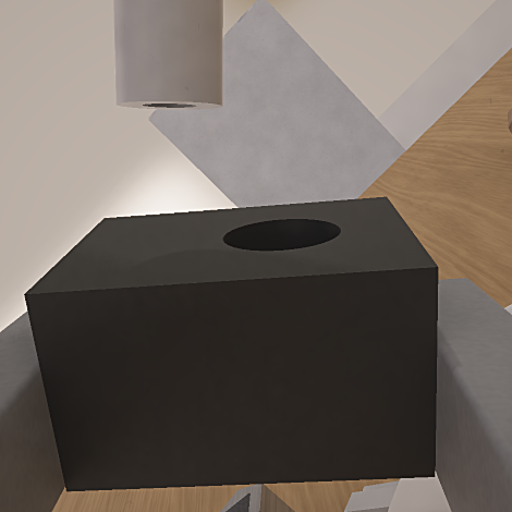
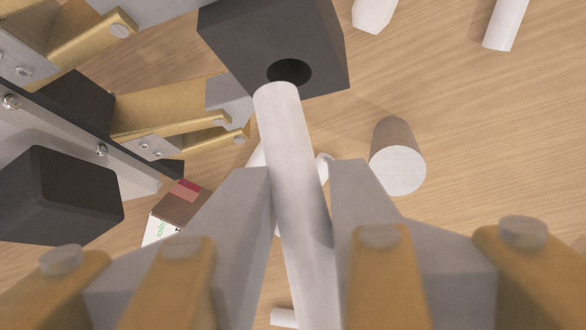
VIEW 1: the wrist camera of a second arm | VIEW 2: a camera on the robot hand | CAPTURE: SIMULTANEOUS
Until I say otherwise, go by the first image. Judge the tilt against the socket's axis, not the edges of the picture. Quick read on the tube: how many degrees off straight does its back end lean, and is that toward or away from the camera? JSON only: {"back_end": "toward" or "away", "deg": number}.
{"back_end": "away", "deg": 8.1}

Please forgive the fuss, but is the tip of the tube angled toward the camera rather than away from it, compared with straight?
Yes

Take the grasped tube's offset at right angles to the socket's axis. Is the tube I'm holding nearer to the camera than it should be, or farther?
It's farther than it should be.

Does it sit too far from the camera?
Yes.

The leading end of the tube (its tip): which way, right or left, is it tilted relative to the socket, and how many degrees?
Left, 5.9°

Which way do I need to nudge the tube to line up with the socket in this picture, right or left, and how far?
Right, 11 mm

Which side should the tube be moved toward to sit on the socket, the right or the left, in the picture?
right

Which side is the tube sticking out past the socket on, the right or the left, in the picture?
left
